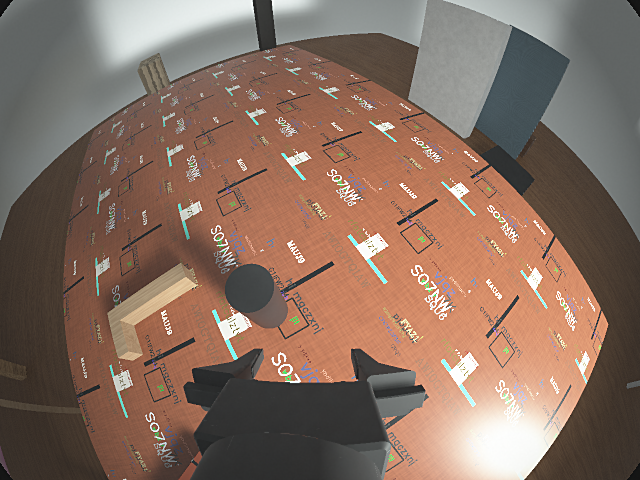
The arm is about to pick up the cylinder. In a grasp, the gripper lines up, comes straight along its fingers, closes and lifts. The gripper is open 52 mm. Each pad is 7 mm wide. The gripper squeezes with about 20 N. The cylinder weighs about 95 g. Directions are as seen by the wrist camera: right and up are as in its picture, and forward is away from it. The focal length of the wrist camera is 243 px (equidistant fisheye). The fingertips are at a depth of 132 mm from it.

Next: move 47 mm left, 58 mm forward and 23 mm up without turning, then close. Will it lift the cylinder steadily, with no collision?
Yes.

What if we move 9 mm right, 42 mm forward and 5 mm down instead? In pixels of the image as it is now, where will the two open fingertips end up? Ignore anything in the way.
[287, 336] and [356, 335]

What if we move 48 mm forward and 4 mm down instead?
[277, 331] and [343, 330]

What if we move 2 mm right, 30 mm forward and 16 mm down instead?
[276, 354] and [347, 354]

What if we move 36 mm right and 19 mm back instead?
[323, 371] and [419, 363]

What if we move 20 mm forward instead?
[270, 340] and [347, 340]

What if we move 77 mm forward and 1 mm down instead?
[282, 316] and [340, 316]

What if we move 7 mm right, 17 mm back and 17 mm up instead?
[266, 338] and [368, 337]

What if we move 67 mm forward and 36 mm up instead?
[279, 278] and [342, 277]
